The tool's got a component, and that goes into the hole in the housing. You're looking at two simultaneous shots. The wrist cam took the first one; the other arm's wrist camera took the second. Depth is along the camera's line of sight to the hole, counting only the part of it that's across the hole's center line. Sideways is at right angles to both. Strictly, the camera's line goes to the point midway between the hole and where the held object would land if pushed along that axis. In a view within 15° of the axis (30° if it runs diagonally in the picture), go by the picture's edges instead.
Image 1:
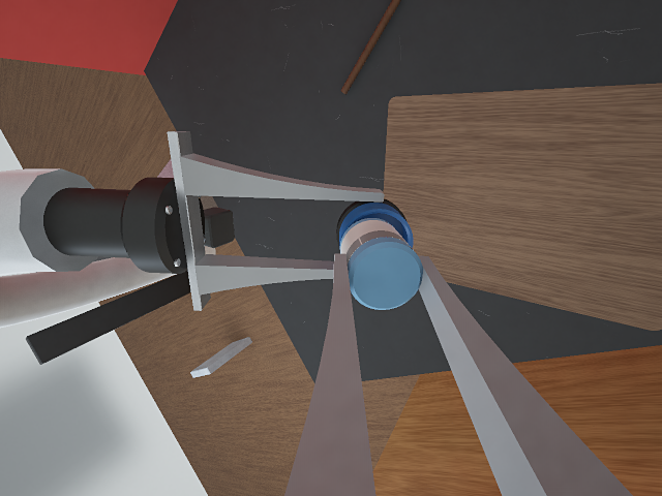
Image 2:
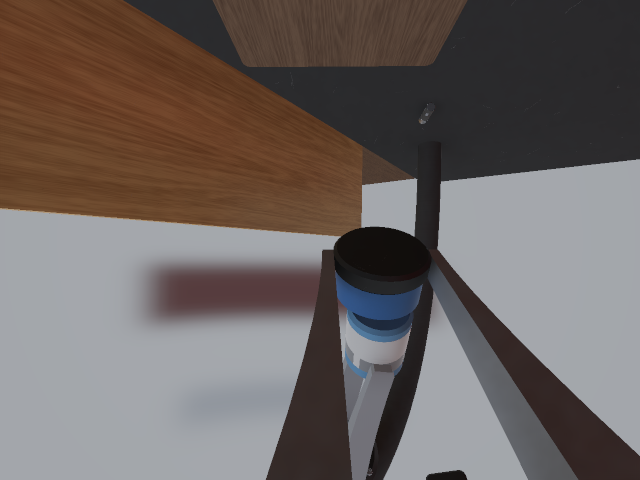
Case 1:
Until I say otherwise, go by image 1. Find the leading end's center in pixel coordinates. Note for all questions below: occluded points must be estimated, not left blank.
(369, 245)
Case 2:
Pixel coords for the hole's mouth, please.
(376, 244)
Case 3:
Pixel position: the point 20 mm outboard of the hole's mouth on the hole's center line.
(382, 257)
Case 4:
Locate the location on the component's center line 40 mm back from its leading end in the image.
(385, 276)
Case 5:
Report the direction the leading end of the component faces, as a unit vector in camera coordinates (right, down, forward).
[-0.07, -0.36, 0.93]
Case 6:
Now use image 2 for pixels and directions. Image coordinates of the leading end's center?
(380, 306)
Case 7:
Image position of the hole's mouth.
(376, 289)
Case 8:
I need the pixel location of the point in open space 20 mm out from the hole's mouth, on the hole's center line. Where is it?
(373, 315)
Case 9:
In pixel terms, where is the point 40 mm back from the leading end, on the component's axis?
(373, 352)
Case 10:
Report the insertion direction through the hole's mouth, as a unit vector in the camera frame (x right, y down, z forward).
[0.00, -0.85, -0.52]
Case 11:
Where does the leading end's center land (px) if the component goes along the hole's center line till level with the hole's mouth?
(381, 296)
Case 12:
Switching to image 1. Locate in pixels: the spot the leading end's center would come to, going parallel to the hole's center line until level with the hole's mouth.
(367, 241)
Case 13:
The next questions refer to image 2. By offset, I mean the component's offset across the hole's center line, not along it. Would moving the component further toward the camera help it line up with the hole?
No
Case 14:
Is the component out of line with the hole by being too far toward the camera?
Yes
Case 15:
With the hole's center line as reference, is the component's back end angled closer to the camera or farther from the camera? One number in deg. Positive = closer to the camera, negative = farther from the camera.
-3
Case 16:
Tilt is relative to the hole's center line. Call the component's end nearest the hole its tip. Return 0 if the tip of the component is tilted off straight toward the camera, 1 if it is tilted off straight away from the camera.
0
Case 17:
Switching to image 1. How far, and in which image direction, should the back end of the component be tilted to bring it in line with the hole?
3° to the left
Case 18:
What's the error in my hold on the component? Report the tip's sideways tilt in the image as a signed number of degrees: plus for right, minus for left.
-3°
